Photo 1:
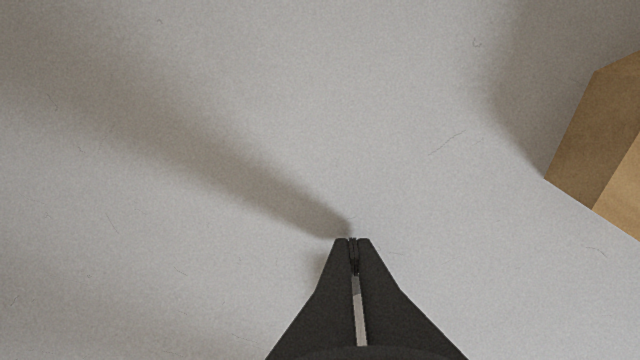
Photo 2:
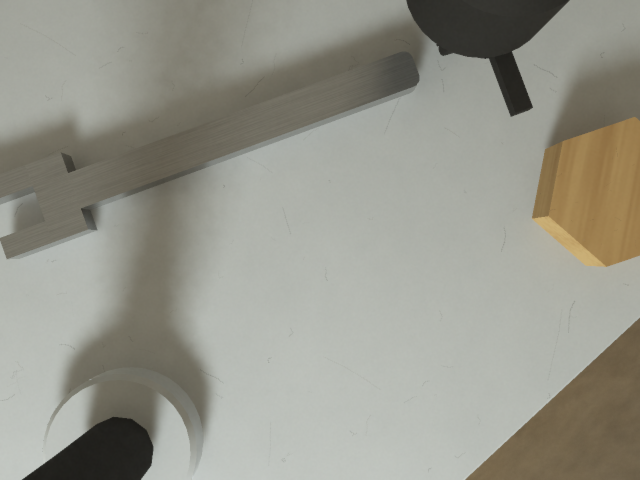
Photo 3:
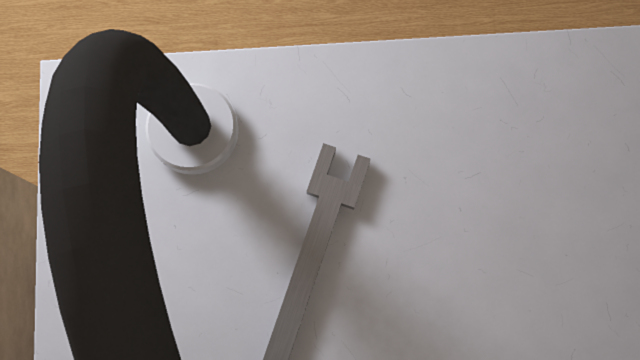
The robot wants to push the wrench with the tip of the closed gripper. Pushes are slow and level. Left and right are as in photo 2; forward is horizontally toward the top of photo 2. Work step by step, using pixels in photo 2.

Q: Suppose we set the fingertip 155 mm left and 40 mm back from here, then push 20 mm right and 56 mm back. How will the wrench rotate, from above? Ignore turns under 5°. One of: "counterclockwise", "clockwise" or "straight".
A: Center of mass: [188, 152]
Path: [193, 104] to [226, 194]
Looking along the push, its line passes 12 mm left of the center of mass.
Pushing on the left turns it clockwise.
Answer: clockwise
